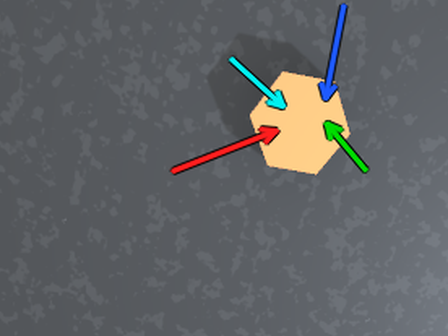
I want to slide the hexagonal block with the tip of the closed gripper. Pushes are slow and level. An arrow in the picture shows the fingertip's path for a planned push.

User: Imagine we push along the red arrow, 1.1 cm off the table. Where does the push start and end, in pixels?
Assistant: From [173, 170] to [275, 130]

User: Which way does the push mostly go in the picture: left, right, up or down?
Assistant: right

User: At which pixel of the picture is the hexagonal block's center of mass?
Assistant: [299, 123]

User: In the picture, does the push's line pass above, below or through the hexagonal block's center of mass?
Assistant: Through it

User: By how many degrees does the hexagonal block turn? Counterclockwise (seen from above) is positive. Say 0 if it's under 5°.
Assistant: 0
